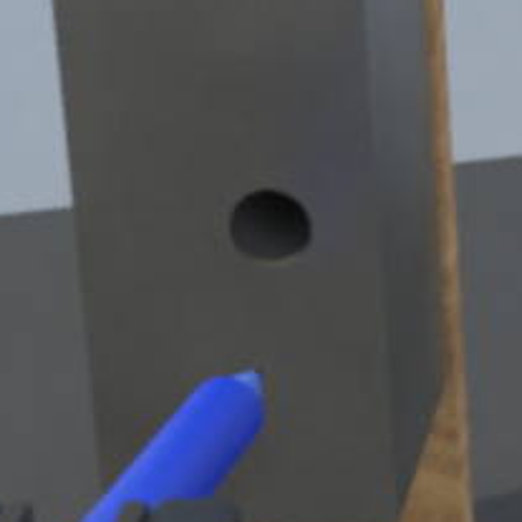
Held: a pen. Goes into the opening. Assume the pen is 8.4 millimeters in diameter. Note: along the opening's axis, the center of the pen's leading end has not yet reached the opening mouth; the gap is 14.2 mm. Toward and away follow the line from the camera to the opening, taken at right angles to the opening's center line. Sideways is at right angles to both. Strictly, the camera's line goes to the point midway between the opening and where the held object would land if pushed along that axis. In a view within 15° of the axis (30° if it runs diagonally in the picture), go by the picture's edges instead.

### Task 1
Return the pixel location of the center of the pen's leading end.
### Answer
(258, 372)
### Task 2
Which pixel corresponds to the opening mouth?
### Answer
(270, 228)
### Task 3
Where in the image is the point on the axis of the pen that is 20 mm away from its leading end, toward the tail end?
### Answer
(218, 423)
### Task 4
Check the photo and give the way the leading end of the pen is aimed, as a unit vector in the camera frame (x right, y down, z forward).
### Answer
[0.01, -0.19, 0.98]
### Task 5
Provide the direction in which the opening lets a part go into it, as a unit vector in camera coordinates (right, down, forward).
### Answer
[-0.01, -0.32, 0.95]
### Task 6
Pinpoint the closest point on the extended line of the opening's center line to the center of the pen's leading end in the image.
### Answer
(246, 271)
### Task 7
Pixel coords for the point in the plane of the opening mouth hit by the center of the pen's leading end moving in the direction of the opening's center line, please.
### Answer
(281, 325)
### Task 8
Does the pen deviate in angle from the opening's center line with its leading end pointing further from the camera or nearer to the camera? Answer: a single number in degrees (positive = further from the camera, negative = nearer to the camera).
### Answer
6
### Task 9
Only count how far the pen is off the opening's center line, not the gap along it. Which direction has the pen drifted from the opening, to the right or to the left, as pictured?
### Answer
It has drifted to the right.
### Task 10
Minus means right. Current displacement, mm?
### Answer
-7 mm
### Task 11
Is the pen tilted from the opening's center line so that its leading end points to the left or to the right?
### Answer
right
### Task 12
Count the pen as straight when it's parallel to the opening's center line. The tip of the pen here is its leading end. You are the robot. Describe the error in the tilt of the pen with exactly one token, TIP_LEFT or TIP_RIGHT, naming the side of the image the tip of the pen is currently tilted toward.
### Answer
TIP_RIGHT
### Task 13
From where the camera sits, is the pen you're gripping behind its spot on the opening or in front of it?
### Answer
Behind
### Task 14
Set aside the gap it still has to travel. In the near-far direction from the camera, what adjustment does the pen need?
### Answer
Move it nearer the camera.
